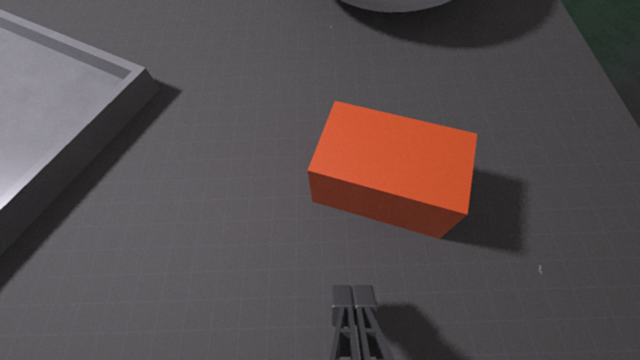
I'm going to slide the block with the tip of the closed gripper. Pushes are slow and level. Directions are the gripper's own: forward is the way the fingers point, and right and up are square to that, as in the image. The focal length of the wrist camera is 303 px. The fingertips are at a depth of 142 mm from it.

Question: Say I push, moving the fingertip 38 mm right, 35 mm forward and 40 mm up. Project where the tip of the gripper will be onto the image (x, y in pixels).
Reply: (416, 190)

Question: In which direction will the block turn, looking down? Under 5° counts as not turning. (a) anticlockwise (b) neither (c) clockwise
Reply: a
